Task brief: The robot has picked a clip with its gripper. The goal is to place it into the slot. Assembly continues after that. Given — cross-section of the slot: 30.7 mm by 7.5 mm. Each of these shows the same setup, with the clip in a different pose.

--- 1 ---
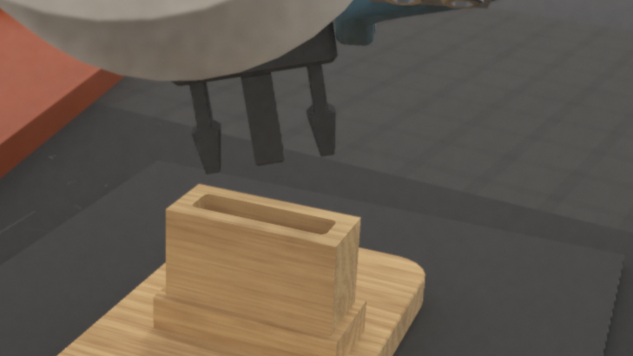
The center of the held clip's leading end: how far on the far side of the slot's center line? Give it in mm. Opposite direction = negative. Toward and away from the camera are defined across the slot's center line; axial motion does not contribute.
+2
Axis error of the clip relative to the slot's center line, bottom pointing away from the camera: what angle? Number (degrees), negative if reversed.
-4
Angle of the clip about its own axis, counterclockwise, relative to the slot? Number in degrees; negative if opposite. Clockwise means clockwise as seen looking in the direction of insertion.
+25
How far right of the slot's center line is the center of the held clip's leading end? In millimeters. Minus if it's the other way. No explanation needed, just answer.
+1

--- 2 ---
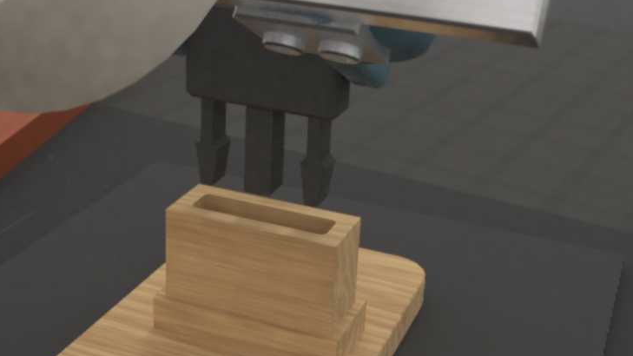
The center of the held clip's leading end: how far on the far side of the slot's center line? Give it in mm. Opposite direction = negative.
+3
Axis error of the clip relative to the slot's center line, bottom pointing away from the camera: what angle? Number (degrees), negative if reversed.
0
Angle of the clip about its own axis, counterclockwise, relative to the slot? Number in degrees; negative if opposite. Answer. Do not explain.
0
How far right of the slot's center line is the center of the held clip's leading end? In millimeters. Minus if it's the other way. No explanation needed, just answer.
0
